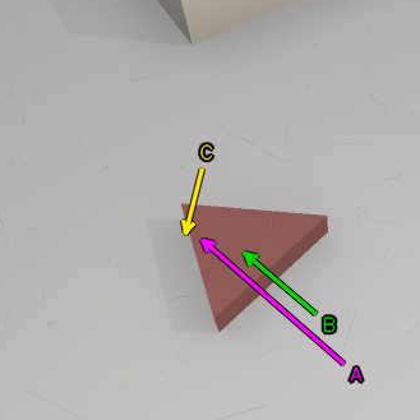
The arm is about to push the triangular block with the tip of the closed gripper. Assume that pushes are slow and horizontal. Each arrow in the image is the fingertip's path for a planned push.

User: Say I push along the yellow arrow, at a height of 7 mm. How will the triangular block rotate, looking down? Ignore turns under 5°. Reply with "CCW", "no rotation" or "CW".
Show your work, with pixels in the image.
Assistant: The push goes from (201, 169) to (185, 232).
In the image, it goes mostly down.
The center of mass is at (243, 251).
The push's line passes left of the center of mass.
Pushing down, left of the center of mass, turns it counterclockwise.
Answer: CCW
